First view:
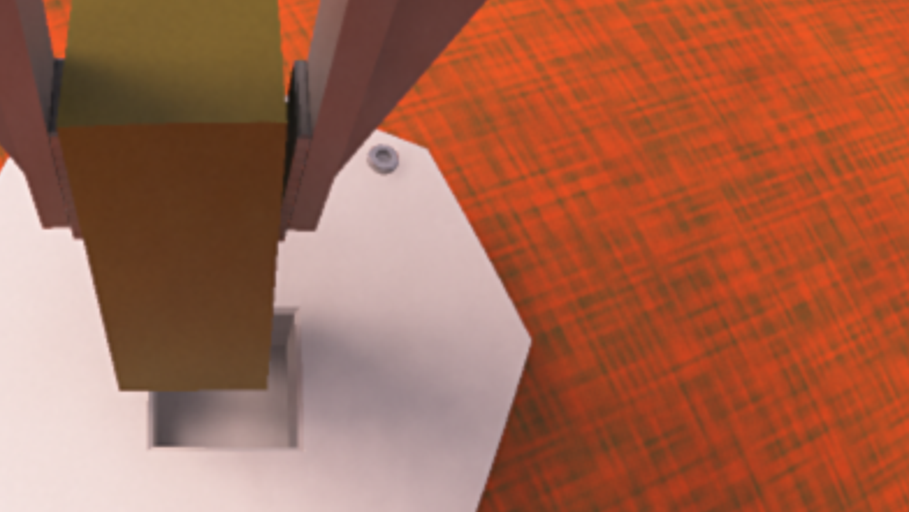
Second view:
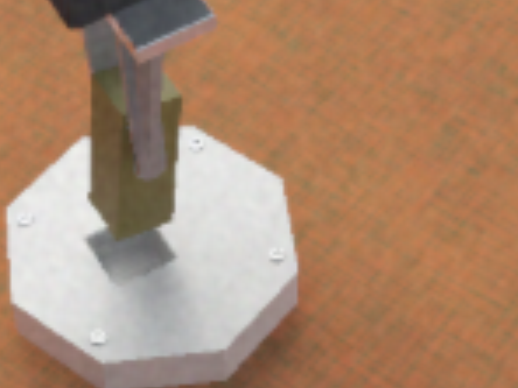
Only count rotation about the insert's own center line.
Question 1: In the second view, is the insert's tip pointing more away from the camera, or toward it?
away

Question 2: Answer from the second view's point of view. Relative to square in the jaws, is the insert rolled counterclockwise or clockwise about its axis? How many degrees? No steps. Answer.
0°
